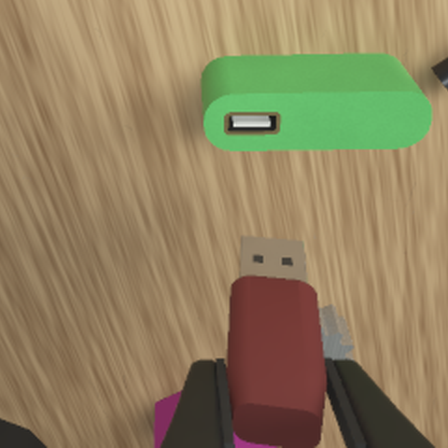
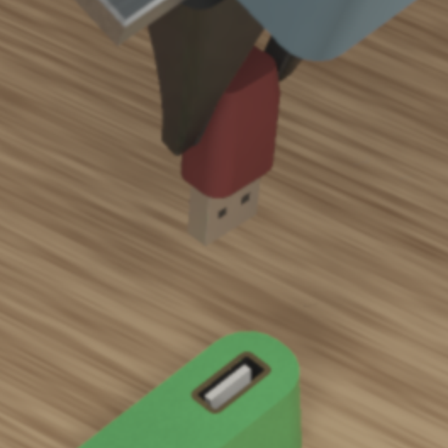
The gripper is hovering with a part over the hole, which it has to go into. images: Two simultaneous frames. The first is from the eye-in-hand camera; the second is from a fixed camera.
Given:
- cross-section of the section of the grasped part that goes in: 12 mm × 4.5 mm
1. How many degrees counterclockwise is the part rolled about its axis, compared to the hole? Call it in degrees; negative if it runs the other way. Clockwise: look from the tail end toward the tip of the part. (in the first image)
0
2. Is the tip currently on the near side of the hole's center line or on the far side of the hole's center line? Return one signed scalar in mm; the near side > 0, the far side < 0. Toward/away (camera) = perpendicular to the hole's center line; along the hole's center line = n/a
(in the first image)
-0.6
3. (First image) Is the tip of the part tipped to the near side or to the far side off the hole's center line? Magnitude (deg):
3° to the far side
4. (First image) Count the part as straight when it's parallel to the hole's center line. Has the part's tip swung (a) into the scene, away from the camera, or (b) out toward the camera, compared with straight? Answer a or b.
a
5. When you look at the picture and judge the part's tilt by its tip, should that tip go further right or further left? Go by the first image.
The tip should go further left.
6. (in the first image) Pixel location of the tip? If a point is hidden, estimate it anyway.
[271, 246]
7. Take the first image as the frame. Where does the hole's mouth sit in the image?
[252, 123]
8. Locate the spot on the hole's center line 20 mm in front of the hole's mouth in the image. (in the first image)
[262, 175]
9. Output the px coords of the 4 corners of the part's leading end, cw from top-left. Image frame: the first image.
[240, 234], [303, 239], [302, 257], [240, 252]
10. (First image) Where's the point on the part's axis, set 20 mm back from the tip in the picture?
[274, 339]
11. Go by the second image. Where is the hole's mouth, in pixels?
[231, 382]
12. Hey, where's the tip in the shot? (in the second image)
[221, 224]
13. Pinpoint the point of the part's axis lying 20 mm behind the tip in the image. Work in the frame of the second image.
[230, 132]
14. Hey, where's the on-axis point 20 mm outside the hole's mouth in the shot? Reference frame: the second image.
[226, 307]
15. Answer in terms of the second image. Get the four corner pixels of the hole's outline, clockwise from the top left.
[196, 394], [246, 355], [265, 370], [215, 409]
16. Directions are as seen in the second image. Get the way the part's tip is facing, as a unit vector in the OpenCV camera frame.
[-0.03, 0.72, 0.70]
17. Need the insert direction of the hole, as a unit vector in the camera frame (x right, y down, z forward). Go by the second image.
[0.08, 0.66, 0.74]
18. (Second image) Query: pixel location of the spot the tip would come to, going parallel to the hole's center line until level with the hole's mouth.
[232, 376]
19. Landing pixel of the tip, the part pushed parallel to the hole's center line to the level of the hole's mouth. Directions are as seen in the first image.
[248, 126]
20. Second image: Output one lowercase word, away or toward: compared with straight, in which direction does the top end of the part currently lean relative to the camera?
away
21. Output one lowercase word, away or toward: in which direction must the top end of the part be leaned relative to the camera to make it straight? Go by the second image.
toward
